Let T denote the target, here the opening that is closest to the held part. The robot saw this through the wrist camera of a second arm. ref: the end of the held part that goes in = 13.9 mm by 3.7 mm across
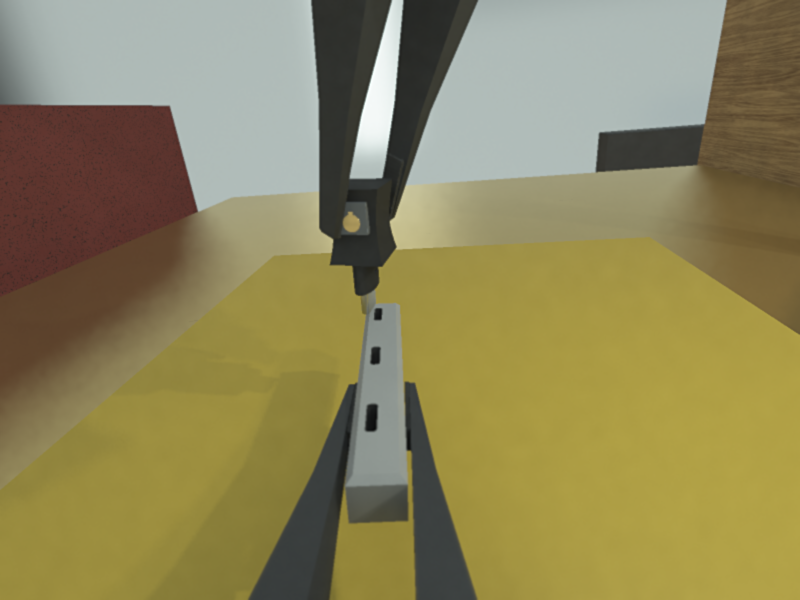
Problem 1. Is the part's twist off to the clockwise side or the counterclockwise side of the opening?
clockwise

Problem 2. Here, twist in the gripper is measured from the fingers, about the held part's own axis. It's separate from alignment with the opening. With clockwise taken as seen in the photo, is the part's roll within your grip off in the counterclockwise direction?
Yes

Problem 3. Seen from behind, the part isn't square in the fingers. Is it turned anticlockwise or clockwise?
anticlockwise

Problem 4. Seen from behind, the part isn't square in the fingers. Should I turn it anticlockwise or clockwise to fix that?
clockwise

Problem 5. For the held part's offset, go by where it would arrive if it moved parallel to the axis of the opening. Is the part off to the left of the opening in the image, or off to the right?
It's off to the left.

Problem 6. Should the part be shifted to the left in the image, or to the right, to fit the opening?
It should be shifted to the right.

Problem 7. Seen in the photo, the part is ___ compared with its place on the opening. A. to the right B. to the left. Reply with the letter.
B
